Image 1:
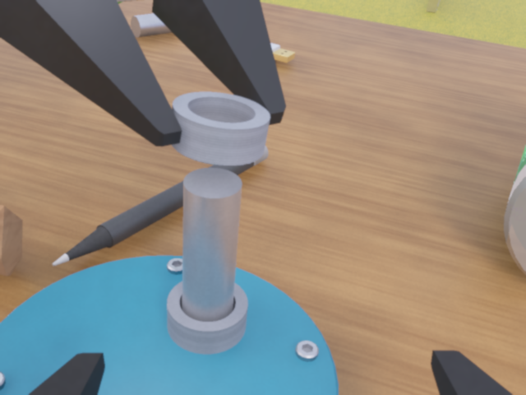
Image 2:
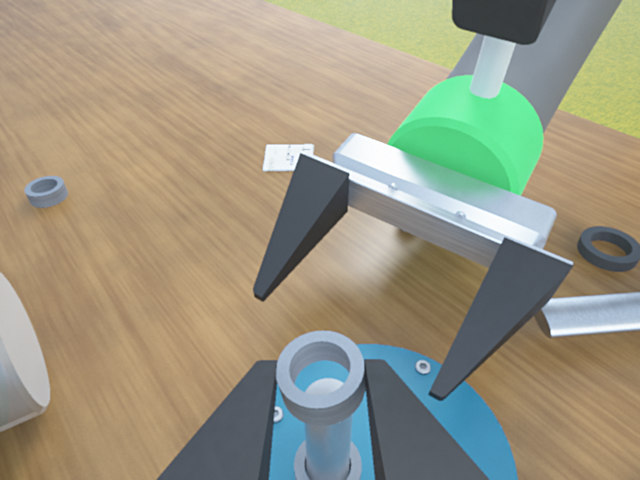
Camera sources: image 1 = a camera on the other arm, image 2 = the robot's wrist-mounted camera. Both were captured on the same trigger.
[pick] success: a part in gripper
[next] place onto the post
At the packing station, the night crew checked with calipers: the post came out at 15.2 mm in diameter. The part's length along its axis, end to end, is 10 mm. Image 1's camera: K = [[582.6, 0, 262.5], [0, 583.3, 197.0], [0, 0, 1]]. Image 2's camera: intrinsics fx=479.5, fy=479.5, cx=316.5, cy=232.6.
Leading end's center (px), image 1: (217, 144)
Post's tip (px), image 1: (212, 182)
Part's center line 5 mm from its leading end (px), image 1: (219, 126)
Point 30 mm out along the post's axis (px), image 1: (217, 71)
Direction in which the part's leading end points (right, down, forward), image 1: [-0.16, 0.87, 0.48]
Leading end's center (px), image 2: (323, 385)
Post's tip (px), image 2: (328, 400)
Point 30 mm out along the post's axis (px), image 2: (329, 338)
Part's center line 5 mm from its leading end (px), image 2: (321, 376)
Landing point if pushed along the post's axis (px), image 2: (323, 404)
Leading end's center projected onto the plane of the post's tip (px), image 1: (215, 178)

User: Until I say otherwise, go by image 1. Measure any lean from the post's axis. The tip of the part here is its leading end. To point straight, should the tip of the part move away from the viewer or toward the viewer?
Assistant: away

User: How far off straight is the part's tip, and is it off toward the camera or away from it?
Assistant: 4°, toward the camera

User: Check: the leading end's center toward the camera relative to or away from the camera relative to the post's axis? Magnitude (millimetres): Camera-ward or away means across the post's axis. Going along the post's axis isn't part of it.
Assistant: Away, 2 mm

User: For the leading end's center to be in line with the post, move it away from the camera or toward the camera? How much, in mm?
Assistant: Toward, 2 mm

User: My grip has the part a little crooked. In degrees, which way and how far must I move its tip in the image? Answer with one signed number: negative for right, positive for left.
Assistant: -5°

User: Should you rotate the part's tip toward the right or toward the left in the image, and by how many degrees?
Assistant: Toward the right, 5°

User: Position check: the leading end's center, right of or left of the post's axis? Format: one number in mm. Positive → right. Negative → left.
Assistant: 1
